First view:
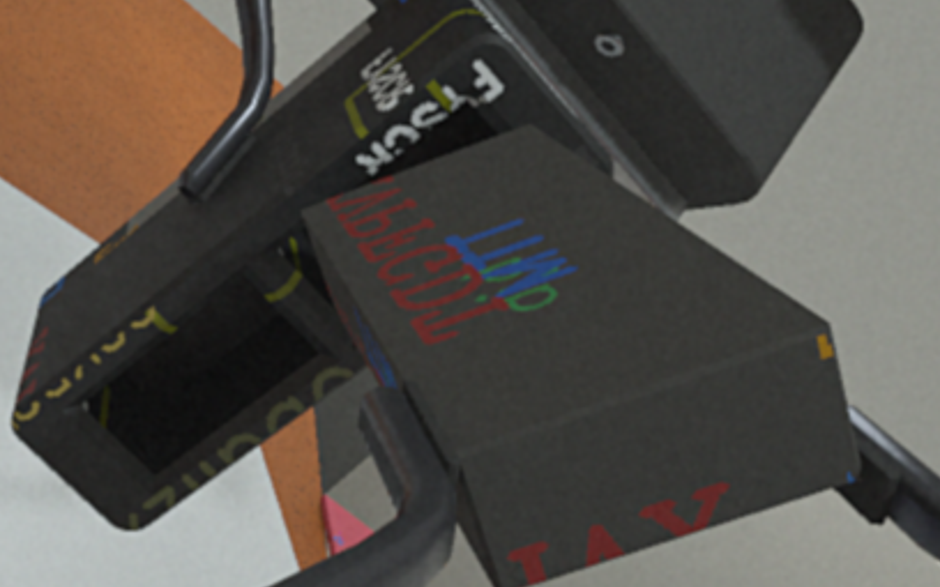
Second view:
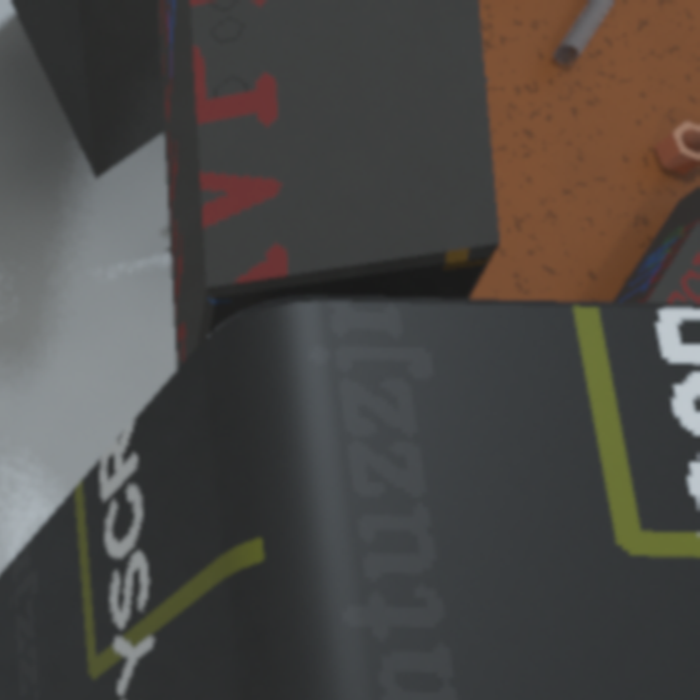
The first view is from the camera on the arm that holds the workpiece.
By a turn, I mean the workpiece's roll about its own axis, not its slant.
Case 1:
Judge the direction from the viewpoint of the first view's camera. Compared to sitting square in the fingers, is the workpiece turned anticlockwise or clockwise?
anticlockwise
